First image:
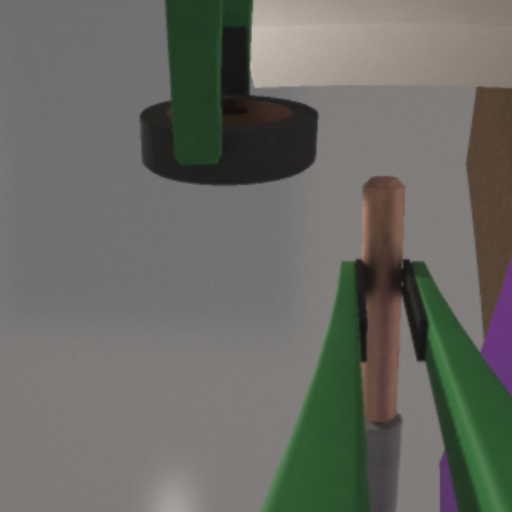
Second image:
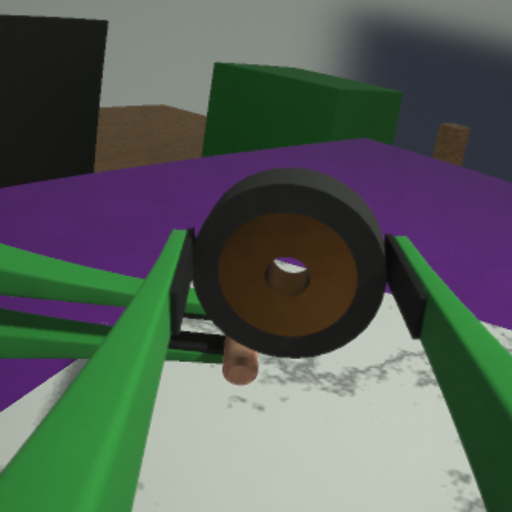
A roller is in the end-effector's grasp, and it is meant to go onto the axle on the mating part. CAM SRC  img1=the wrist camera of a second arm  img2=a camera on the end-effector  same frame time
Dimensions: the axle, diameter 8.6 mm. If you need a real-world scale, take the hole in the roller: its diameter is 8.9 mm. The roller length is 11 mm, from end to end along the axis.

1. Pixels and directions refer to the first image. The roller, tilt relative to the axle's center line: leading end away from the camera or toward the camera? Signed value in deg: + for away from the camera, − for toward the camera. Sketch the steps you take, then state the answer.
If it were straight, the roller would be seen about 83° from end-on
It's seen about 73° from end-on
Its back end leans 83 - 73 = 10° toward the camera, so its leading end points away from the camera
Final answer: 10

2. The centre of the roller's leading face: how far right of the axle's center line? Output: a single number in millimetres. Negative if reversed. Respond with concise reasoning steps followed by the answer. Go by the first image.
Leading end at [228, 157], axle at [384, 178]
Gap along the axis ≈ 3.3 mm
Pushed straight on, it lands at [229, 172]
Its miss has a component of 155.2 px left
Scale that way ≈ 4.73 px/mm
Offset = 155.2 / 4.73 = 32.8 mm
Final answer: -32.8

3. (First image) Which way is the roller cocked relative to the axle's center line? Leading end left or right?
left

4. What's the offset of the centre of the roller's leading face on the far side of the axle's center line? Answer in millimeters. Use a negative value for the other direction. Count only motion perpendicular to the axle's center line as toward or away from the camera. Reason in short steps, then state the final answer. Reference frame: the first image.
The first image: leading end at [228, 157], axle at [384, 178]
The second image: leading end at [292, 253], axle at [239, 374]
Let g be the gap along the axis, d the offset away from the first image's camera, and s the offset to the right in the first image
s ≈ -32.8 mm
In the first image it looks 4.3 mm out along the axis: 0.99 g + 0.16 d + 0.02 s = 4.3
In the second image it looks 10.0 mm across the axis (right is positive): 1.0 d + 0.04 s = 10.0
Solving: g = 3.2 mm, d = 11.3 mm
Final answer: 11.3

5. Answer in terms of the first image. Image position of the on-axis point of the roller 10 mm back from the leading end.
[229, 113]

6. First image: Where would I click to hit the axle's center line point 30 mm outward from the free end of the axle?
[385, 30]

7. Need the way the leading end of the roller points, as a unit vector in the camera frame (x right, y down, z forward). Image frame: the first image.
[-0.07, 0.88, 0.46]

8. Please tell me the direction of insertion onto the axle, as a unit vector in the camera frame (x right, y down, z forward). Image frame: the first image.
[0.00, 0.95, 0.32]

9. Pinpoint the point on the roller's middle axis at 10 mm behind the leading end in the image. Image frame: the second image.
[287, 276]

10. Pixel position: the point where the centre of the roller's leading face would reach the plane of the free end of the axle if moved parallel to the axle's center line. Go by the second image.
[291, 247]

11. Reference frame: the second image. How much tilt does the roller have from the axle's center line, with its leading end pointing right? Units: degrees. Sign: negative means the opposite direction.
9

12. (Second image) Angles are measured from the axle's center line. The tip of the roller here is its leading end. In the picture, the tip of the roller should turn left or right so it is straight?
left
